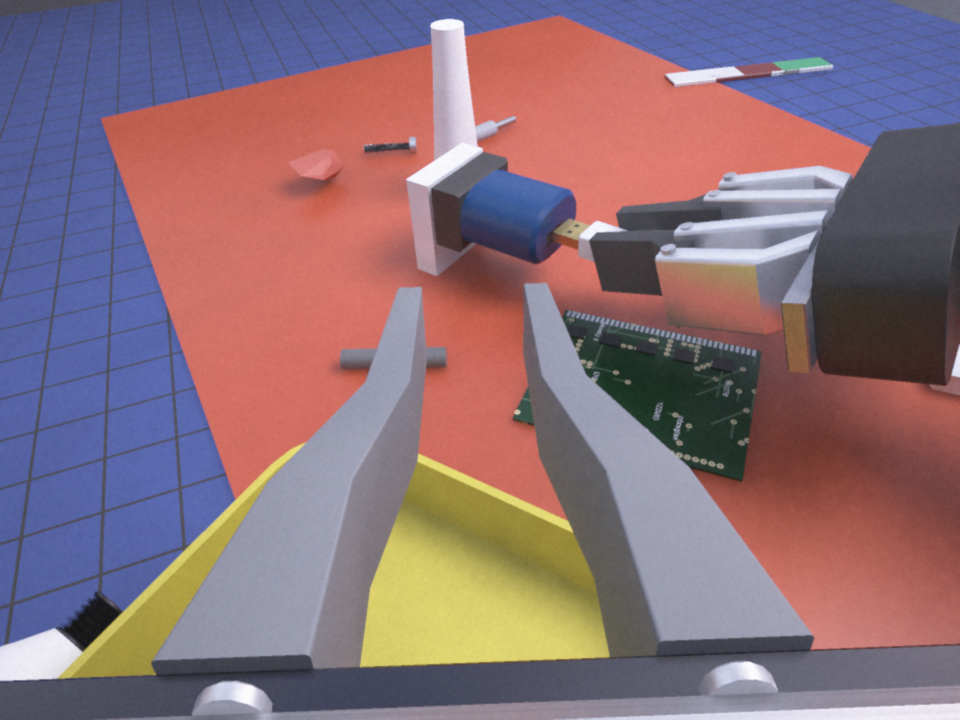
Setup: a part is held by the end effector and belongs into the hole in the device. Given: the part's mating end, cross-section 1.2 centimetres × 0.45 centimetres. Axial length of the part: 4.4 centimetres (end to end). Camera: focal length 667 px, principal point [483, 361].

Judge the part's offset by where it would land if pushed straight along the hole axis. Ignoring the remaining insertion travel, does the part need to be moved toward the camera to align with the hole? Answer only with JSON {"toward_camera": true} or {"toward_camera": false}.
{"toward_camera": false}

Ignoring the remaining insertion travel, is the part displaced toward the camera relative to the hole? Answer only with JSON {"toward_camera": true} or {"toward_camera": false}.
{"toward_camera": true}

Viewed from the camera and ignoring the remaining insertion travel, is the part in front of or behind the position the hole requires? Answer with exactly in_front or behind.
in_front

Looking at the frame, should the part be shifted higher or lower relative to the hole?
Lower

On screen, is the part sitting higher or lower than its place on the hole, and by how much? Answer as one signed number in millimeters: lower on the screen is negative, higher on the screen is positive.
+2.2 mm
